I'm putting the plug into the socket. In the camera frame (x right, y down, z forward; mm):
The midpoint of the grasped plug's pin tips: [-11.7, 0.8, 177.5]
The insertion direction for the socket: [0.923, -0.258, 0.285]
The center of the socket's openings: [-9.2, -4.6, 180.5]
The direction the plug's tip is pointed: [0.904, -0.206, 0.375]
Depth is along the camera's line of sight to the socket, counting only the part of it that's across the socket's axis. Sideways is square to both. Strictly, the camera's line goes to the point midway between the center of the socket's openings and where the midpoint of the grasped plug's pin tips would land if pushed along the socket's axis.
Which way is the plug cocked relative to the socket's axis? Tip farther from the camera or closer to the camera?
Farther

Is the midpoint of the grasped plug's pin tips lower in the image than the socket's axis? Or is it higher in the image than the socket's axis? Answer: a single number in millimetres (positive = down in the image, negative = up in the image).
5

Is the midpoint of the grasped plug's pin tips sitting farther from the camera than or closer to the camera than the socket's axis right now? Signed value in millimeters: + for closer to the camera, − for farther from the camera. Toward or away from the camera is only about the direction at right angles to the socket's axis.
2

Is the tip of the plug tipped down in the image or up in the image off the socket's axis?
Down
